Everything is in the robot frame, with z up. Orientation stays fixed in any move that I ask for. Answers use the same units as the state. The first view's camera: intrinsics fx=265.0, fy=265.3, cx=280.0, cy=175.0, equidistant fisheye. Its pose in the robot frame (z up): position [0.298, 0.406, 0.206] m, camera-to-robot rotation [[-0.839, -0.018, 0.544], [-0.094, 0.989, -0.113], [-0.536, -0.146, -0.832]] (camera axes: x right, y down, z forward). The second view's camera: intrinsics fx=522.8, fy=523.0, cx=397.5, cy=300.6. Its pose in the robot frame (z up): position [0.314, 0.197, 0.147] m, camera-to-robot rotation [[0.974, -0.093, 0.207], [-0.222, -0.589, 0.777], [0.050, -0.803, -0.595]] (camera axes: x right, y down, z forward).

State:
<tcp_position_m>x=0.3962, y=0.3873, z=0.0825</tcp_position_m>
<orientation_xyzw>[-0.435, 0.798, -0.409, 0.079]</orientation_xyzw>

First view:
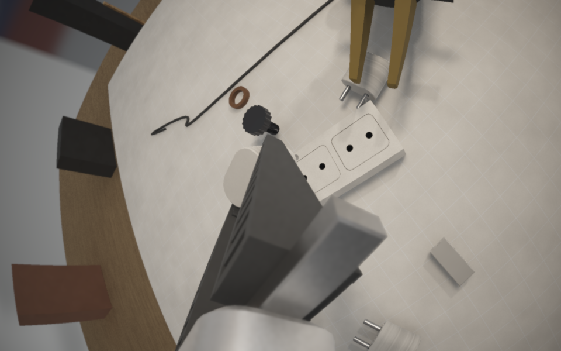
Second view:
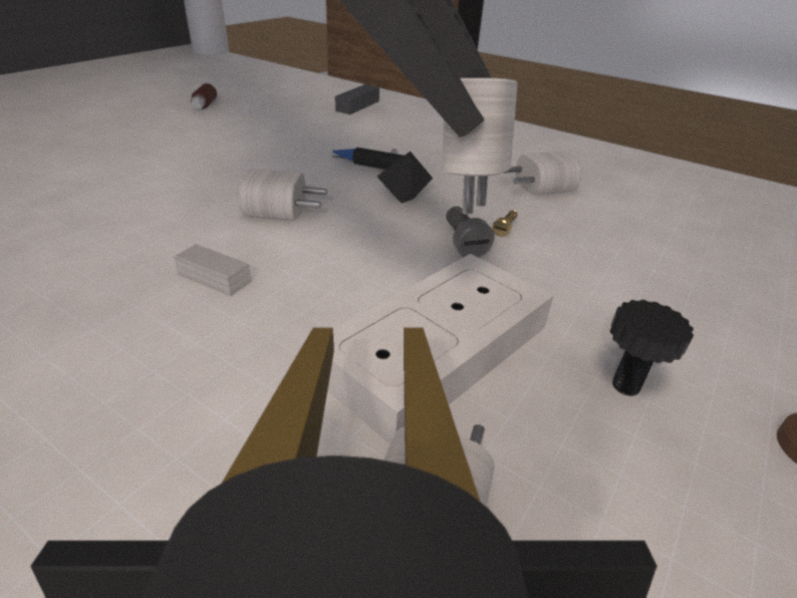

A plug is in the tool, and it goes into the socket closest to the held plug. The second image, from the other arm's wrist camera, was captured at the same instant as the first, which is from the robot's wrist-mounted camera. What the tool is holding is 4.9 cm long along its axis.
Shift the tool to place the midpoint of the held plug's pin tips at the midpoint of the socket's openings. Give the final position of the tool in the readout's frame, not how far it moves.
x=0.3990, y=0.3833, z=0.0397
